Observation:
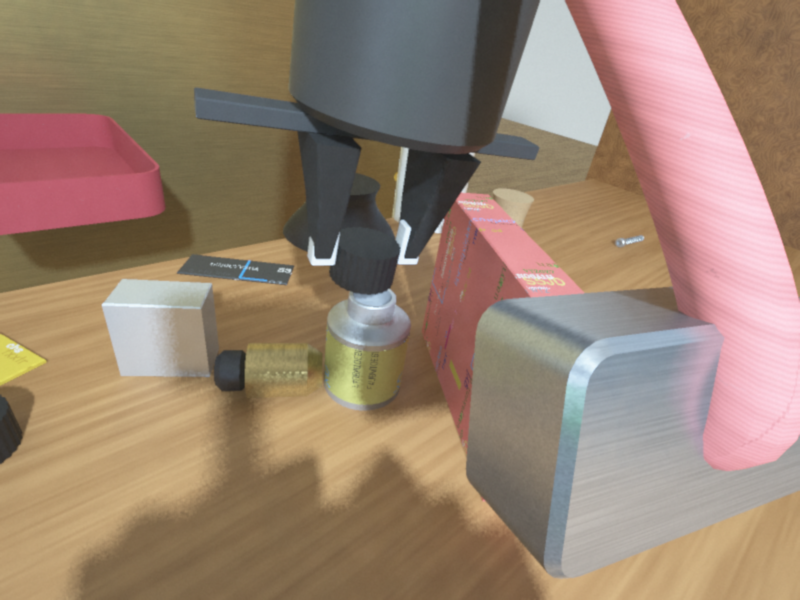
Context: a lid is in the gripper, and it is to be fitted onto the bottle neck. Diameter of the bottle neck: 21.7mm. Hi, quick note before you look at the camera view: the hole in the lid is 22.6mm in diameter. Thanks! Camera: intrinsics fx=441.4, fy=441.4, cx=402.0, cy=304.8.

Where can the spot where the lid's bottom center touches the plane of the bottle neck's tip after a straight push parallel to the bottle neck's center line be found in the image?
(359, 296)

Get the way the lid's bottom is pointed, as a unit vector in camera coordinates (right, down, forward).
[-0.22, 0.81, 0.55]

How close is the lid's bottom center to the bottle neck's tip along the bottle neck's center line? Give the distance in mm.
10.0 mm

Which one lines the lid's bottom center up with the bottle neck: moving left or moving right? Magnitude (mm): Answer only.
right, 6.0 mm

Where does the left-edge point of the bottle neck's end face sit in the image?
(349, 292)

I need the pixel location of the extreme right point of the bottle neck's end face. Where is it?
(395, 297)

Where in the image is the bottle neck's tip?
(372, 295)

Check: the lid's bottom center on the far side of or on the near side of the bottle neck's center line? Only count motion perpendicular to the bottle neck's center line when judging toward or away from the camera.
near side

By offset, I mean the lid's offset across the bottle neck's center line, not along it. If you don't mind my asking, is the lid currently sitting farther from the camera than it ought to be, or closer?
closer

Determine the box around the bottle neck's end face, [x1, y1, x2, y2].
[349, 283, 395, 307]

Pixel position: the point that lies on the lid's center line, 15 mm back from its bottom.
(367, 246)

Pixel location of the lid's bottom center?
(361, 276)

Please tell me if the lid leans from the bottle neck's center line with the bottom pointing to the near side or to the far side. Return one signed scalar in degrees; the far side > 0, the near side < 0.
1.6

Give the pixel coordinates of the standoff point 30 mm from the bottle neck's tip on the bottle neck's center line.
(379, 234)

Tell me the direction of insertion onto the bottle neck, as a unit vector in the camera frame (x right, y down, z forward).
[-0.14, 0.84, 0.53]

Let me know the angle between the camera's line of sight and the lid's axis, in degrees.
59.2 deg
